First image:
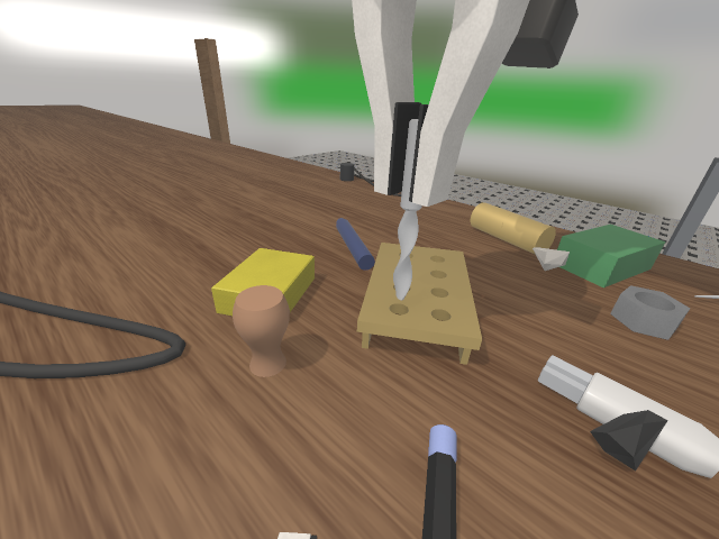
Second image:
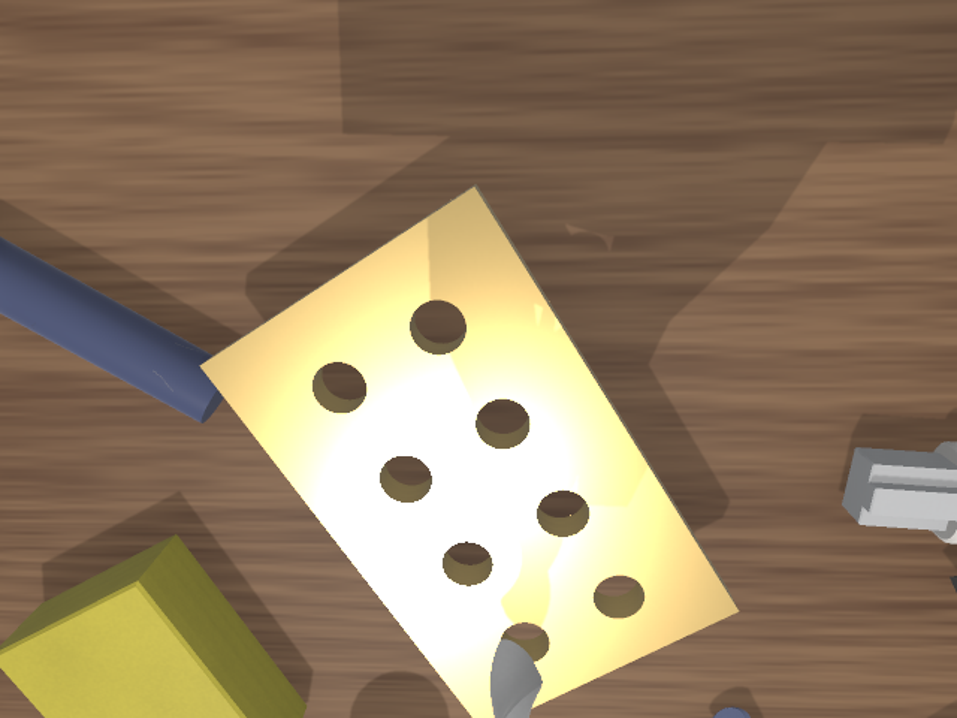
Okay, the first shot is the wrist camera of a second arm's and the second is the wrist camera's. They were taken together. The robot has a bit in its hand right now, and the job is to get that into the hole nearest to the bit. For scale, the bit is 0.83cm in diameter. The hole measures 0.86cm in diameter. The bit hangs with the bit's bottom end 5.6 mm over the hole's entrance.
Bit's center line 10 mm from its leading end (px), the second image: (515, 701)

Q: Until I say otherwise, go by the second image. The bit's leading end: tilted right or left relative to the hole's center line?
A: Right

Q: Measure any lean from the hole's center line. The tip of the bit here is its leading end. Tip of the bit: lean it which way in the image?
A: Left

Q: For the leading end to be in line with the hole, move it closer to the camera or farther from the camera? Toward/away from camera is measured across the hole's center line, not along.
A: Farther

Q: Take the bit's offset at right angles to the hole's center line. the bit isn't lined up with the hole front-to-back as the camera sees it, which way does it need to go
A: back, away from the camera
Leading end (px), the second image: (517, 657)

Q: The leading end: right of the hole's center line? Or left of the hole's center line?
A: Left

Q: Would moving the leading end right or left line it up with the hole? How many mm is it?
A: 1.4 mm right
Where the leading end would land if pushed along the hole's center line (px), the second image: (516, 633)

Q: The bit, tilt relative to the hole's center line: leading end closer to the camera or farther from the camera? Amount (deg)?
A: 4° farther

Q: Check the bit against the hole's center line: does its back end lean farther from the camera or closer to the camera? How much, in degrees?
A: 4° closer
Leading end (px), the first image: (400, 295)
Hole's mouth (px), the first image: (399, 309)
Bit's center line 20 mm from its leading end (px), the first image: (405, 253)
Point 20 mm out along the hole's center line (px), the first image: (403, 269)
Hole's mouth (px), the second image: (525, 643)
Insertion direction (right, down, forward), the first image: [-0.04, 0.87, 0.49]
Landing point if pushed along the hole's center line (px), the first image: (399, 305)

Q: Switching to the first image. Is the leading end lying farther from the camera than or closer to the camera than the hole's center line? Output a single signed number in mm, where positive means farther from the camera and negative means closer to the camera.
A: 2.4

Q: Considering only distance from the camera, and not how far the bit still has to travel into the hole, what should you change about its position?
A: Move it closer to the camera
